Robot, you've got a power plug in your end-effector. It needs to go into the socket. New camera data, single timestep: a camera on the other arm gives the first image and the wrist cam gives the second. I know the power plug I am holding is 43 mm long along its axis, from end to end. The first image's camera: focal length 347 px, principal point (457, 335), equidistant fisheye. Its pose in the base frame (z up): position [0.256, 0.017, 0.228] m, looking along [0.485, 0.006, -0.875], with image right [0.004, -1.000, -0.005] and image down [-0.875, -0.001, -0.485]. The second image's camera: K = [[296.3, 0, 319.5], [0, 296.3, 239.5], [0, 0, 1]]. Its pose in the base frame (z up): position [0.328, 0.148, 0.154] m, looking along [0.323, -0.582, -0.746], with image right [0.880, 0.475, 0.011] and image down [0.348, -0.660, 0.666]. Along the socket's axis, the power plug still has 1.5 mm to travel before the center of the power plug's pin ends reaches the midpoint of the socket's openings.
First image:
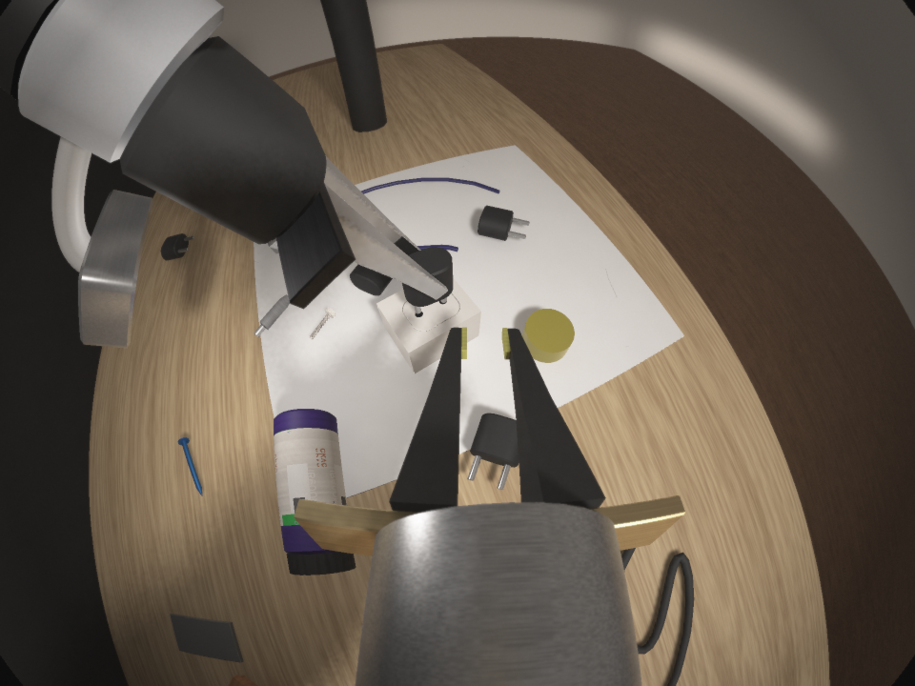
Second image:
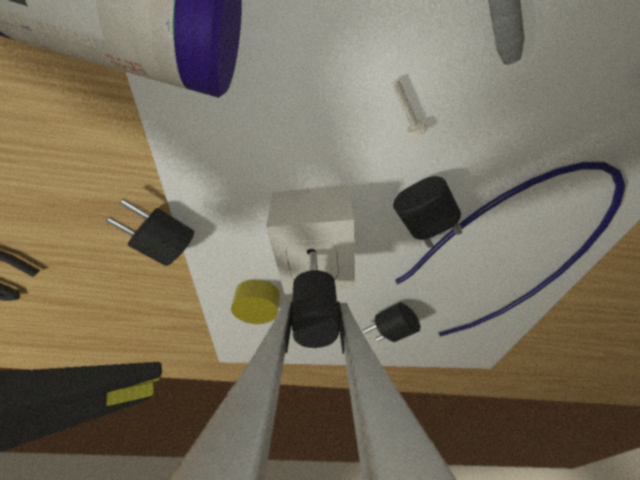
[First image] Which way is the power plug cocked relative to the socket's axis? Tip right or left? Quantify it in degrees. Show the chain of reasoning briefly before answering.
Tip at (431, 306)
30 mm back along its center line: (427, 276)
If it were straight, that would be at (427, 278)
The difference has a component of 0.3 px left
At about 1.66 px/mm, that's 0.3 / 1.66 = 0.2 mm
Its back end leans asin(0.2 / 30) = 0° that way
Answer: 0 degrees

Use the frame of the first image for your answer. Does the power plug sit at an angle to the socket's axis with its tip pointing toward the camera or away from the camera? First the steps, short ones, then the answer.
Tip at (431, 306)
30 mm back along its center line: (427, 276)
If it were straight, that would be at (427, 278)
The difference has a component of 1.5 px away from the camera
At about 1.29 px/mm, that's 1.5 / 1.29 = 1.2 mm
Its back end leans asin(1.2 / 30) = 2° that way, so its tip points toward the camera
Answer: toward

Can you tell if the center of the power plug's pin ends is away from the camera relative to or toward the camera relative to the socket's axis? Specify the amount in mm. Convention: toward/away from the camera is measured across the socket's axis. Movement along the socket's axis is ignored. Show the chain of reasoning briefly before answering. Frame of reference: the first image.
The first image: tip at (431, 306), socket at (431, 307)
The second image: tip at (313, 265), socket at (313, 263)
Let g be the gap along the axis, d the offset away from the first image's camera, and s the offset to the right in the first image
s ≈ 0.1 mm
In the first image it looks 0.9 mm out along the axis: 0.56 g + 0.83 d = 0.9
In the second image it looks 0.0 mm across the axis (right is positive): 0.95 d - 0.32 s = 0.0
Solving: g = 1.6 mm, d = 0.0 mm
Answer: 0.0 mm

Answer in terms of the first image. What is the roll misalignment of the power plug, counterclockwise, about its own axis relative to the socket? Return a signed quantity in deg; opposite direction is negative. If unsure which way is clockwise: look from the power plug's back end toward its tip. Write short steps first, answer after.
Across its tip, its midline runs from (415, 312) to (446, 299)
Matched to the socket, that would run from (416, 314) to (445, 298)
So it's rolled about 6° clockwise
Answer: -6
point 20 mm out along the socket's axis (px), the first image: (428, 289)
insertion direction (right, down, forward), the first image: [0.00, 0.48, 0.87]
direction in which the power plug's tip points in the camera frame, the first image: [0.02, 0.52, 0.86]
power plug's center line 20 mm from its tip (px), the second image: (314, 293)
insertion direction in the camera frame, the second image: [-0.01, -0.67, 0.75]
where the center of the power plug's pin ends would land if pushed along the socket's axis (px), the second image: (313, 263)
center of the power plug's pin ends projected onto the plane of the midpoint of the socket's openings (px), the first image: (431, 307)
